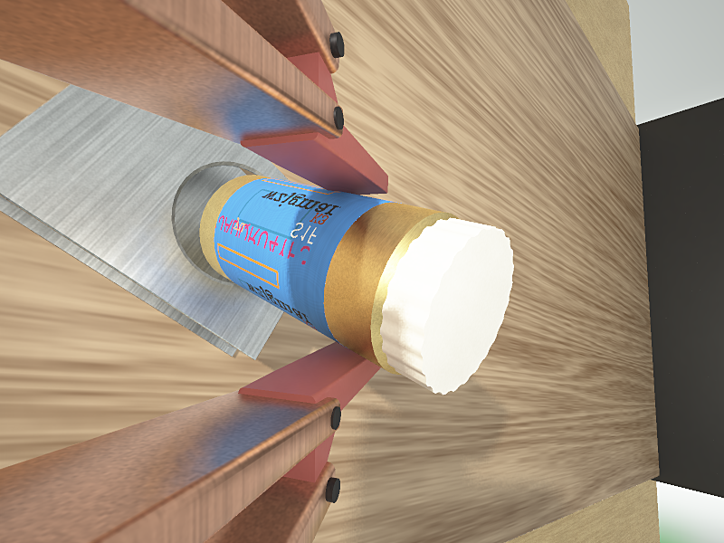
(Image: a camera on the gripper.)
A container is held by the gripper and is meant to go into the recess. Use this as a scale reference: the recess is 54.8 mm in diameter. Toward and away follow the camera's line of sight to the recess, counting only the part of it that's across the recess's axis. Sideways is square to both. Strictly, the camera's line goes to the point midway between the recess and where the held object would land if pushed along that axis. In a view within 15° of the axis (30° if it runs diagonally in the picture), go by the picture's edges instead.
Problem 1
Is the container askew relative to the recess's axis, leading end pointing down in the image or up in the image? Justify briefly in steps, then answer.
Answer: Leading end at (250, 229)
50 mm back along its center line: (324, 257)
If it were straight, that would be at (317, 203)
The difference has a component of 52.7 px down in the image
At about 2.88 px/mm, that's 52.7 / 2.88 = 18.3 mm
Its tail end leans asin(18.3 / 50) = 21° that way, so its leading end points up in the image
So: up
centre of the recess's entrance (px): (239, 223)
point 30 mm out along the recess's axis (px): (271, 209)
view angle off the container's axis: 33°
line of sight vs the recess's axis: 27°
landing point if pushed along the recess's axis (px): (240, 233)
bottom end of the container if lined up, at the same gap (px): (249, 219)
